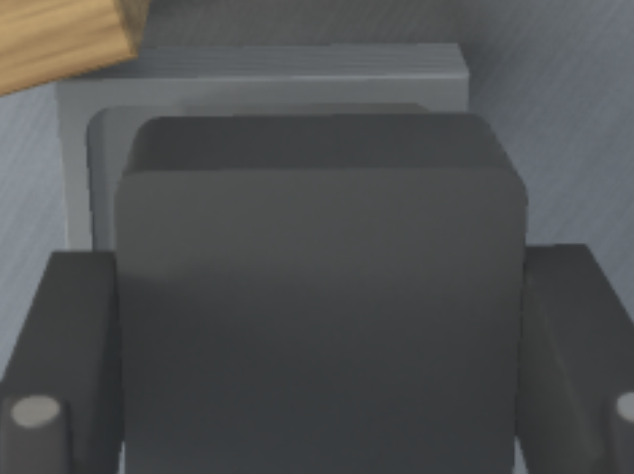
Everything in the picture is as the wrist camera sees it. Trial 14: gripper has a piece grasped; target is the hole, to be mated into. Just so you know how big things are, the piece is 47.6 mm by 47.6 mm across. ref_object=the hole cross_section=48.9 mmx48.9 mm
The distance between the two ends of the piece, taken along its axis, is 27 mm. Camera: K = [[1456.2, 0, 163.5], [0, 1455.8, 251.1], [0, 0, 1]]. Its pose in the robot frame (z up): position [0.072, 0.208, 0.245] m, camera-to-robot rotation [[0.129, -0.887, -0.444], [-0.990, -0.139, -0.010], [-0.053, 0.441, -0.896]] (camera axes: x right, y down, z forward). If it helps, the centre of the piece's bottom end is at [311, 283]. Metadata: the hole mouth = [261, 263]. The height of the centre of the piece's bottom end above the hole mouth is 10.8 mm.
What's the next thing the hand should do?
Tilt the piece's rear end 7 deg to the far side, pivoting on its leading end. Shift the piece 6.9 mm left and 1.9 mm to the far side. Then push it straight in.

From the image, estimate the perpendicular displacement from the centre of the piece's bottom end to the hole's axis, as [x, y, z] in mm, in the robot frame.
[-3.3, 6.4, 0.0]

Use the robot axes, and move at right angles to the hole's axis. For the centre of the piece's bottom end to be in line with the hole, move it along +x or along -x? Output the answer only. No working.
-x

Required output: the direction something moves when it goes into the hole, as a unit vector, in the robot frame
[0.00, 0.00, -1.00]

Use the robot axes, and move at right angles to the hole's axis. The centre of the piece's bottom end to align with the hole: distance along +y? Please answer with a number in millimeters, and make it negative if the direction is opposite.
6.4

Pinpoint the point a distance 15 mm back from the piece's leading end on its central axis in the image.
[315, 324]

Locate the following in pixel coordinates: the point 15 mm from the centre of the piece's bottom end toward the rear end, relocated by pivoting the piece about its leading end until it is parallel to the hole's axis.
[316, 337]

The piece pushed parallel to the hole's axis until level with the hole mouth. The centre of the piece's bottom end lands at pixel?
[309, 249]
